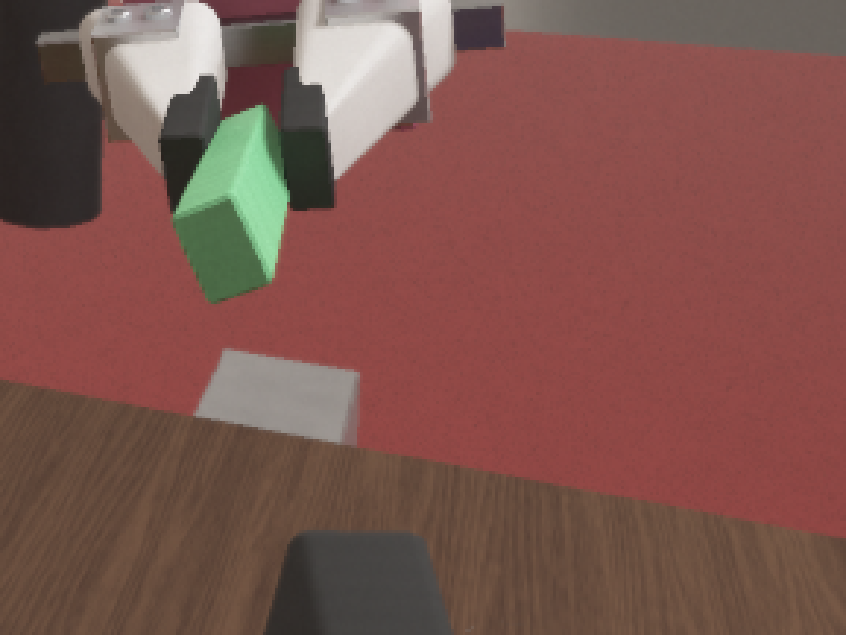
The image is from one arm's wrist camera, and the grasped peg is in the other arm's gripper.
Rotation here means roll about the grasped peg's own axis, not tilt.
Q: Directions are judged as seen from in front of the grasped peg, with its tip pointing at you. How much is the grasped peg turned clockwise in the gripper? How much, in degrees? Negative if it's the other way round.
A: -18
